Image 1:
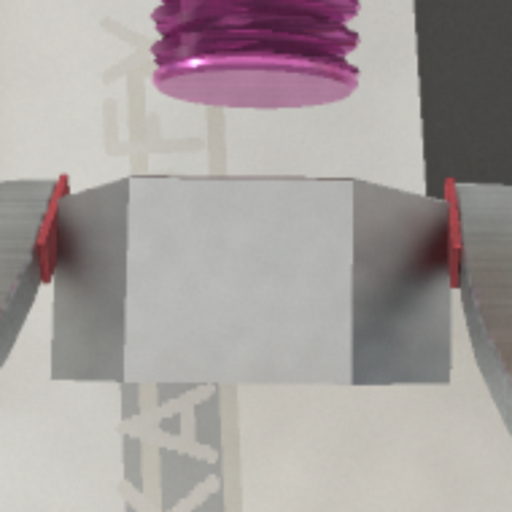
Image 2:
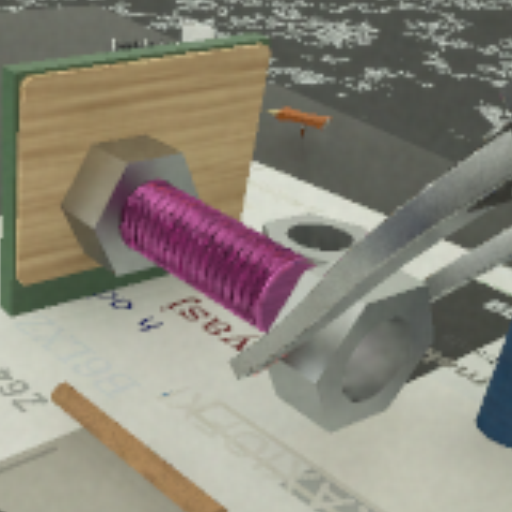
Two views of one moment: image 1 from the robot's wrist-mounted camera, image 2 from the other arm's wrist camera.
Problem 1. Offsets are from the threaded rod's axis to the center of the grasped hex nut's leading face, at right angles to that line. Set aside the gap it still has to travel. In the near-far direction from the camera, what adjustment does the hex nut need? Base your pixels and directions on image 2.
Move it nearer the camera.

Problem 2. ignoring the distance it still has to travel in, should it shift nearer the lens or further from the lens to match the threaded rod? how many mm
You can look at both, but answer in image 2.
nearer the lens, 1.2 mm

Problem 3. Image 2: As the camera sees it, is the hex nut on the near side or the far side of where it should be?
the far side

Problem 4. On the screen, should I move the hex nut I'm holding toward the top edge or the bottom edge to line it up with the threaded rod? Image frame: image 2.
top

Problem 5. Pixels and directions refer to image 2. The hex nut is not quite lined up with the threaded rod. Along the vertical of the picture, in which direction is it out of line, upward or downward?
Downward

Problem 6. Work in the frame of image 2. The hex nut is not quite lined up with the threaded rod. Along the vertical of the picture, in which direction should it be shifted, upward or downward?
Upward
